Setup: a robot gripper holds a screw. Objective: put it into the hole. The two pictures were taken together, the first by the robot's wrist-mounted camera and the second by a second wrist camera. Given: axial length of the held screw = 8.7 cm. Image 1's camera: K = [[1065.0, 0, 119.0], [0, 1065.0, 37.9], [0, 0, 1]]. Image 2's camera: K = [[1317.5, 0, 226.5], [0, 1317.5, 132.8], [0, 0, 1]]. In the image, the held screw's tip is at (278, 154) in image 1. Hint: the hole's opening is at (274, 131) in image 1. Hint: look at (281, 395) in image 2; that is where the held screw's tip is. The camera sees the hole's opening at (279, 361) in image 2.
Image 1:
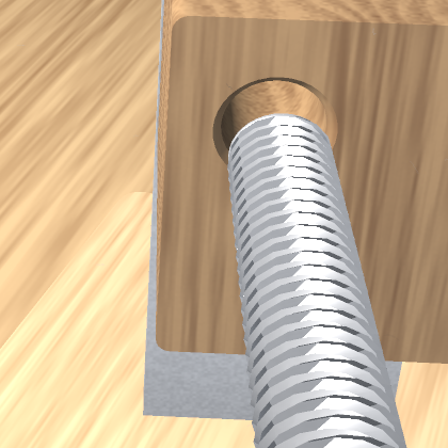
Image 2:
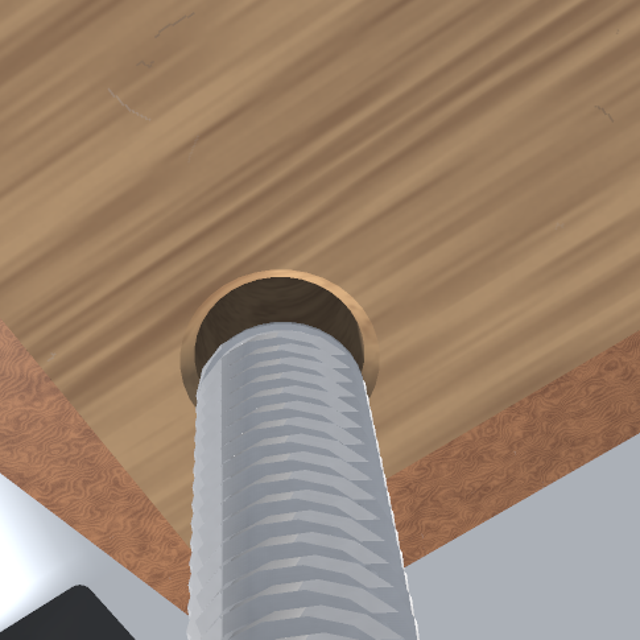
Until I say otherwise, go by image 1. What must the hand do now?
It's lined up and straight, so guide it straight in.
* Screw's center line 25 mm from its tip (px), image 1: (297, 263)
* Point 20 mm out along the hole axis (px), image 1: (288, 207)
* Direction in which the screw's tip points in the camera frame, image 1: [0.03, -0.47, 0.88]
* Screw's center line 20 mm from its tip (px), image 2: (292, 519)
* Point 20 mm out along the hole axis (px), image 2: (286, 474)
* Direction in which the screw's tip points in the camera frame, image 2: [0.00, -0.29, 0.96]
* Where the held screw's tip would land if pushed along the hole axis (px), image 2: (279, 361)
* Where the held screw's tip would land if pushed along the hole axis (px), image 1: (274, 131)
